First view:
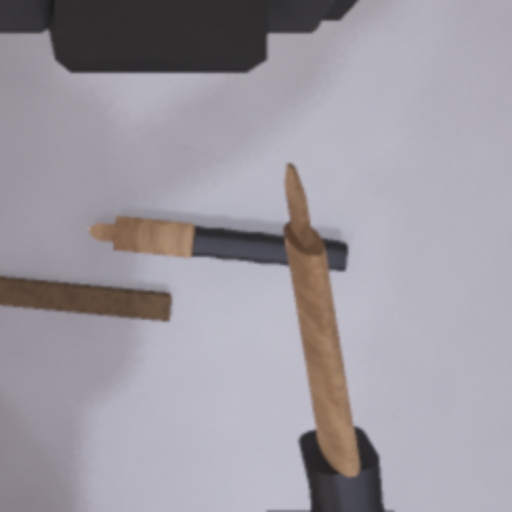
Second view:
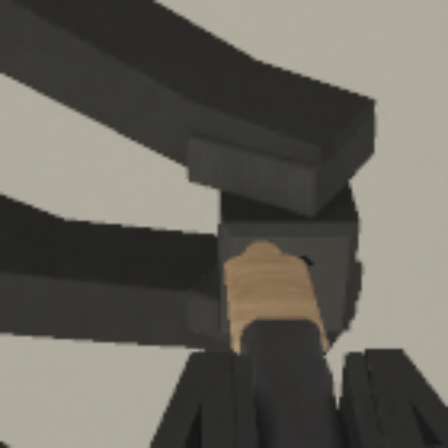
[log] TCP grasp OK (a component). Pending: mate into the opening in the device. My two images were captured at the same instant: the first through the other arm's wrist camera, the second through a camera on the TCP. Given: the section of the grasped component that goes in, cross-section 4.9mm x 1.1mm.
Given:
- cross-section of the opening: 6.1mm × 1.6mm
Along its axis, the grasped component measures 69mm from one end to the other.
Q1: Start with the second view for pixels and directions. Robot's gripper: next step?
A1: Tilt the component's tail end 2 degrees to the left and 10 degrees further from the camera, pivoting on its tip. Move the component 3.8 mm to the right and 9.4 mm further from the camera. Then slide it straight in.
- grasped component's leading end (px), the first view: (291, 166)
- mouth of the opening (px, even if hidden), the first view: (188, 56)
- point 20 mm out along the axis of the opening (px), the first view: (185, 259)
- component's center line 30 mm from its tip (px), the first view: (341, 470)
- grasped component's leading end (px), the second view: (261, 243)
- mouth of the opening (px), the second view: (293, 261)
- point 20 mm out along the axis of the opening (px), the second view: (306, 352)
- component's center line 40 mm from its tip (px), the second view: (292, 409)
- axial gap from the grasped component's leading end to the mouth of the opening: 9.3 mm
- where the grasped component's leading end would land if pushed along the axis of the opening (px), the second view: (257, 205)
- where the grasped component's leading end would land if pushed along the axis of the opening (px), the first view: (294, 66)

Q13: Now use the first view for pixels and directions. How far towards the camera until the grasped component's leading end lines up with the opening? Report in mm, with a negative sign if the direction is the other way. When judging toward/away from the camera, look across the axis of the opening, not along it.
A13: -3.3

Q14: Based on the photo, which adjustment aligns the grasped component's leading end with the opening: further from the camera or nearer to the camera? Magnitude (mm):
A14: further, 3.3 mm
